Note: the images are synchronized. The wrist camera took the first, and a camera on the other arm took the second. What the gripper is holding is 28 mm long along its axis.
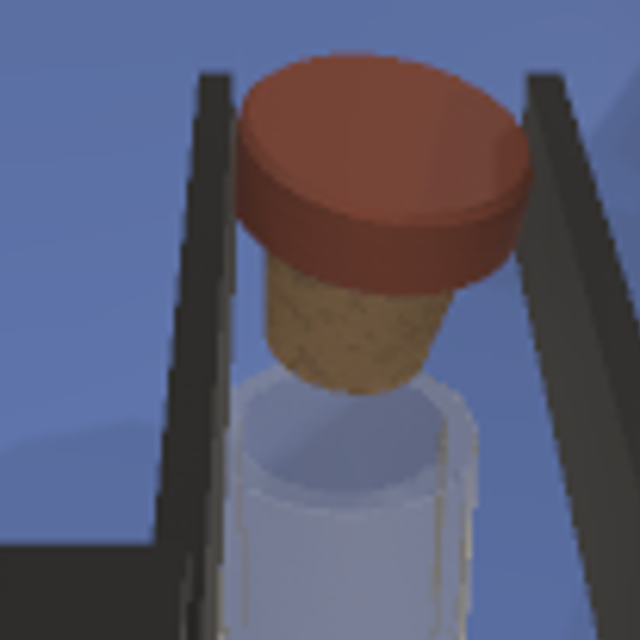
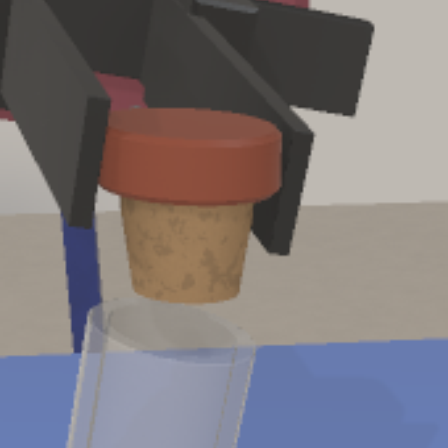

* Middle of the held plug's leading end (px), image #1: (345, 339)
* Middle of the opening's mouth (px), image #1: (343, 428)
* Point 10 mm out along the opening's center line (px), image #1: (344, 351)
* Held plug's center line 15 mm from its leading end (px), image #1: (368, 228)
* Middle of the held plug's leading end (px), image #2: (186, 289)
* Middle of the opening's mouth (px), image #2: (173, 329)
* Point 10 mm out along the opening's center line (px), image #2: (183, 275)
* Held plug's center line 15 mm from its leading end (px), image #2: (187, 200)
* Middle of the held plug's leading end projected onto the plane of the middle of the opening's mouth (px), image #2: (177, 338)
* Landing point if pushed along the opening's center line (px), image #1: (344, 407)
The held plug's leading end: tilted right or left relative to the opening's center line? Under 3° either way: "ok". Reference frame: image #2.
Right
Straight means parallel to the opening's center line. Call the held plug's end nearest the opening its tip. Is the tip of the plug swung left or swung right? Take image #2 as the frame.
It's swung right.
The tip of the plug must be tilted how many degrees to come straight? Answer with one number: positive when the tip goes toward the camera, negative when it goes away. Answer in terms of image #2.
-3°
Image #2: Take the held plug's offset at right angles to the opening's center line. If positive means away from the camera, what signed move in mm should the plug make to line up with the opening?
+3.8 mm
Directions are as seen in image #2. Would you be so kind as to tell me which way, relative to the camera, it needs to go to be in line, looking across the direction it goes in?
Away from the camera
